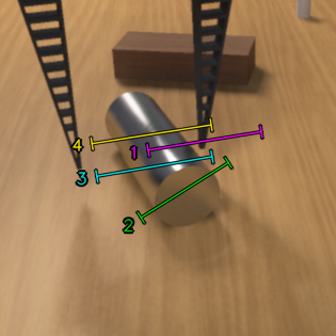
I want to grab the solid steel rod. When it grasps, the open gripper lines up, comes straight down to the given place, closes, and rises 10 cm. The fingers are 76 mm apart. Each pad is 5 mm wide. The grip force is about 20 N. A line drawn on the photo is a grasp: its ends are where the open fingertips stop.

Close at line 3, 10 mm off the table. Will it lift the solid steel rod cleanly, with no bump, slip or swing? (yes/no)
yes
